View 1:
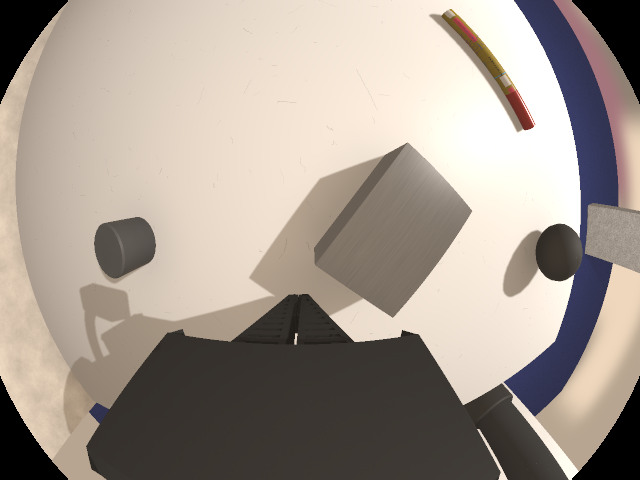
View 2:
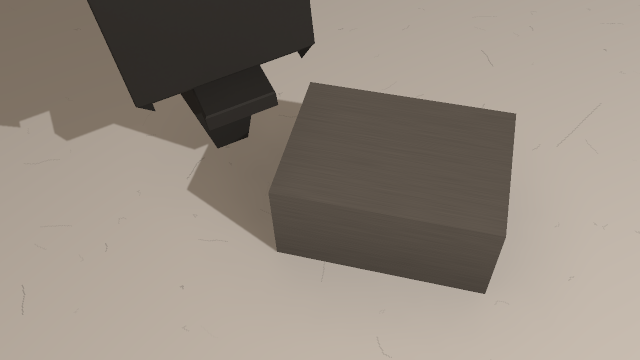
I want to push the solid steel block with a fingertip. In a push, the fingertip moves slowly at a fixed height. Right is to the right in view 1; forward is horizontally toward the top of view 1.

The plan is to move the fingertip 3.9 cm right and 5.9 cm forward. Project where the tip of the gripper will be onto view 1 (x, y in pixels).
(361, 213)

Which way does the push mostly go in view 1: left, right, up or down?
up

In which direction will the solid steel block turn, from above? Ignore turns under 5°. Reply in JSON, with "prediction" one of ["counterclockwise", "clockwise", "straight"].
{"prediction": "clockwise"}

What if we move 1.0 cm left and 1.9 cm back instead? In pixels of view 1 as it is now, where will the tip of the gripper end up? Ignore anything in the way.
(286, 326)

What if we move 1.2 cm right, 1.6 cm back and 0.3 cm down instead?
(317, 320)

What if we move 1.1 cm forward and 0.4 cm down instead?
(298, 285)
